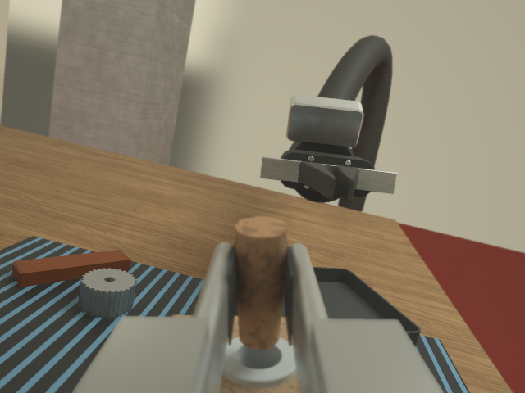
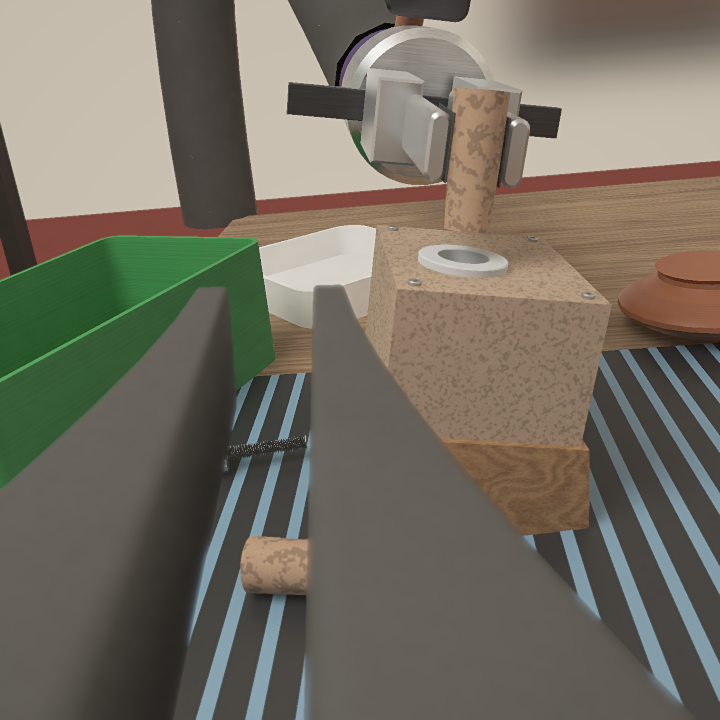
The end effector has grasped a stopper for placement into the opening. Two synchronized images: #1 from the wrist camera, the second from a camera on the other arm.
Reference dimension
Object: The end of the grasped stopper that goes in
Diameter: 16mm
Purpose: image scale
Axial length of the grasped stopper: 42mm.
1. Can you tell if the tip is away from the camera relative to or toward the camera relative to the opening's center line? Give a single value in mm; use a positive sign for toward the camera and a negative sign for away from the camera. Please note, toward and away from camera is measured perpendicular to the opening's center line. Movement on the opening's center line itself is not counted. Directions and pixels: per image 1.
1.5
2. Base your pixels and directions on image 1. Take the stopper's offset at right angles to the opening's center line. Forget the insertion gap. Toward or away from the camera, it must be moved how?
Away from the camera
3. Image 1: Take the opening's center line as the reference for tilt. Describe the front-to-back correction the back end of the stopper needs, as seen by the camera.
Leaning away from the camera
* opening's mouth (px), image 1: (258, 354)
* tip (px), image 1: (259, 336)
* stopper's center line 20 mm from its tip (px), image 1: (260, 286)
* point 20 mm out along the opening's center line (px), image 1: (259, 303)
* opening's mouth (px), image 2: (463, 256)
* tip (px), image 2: (466, 229)
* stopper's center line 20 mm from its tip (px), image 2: (473, 165)
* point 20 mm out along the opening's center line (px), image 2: (472, 193)
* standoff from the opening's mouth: 8.3 mm
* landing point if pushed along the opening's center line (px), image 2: (462, 255)
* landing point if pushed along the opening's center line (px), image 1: (258, 357)
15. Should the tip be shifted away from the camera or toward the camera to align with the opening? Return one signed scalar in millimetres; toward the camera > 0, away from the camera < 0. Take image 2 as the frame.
1.5
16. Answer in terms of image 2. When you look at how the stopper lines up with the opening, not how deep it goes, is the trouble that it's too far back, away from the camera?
Yes
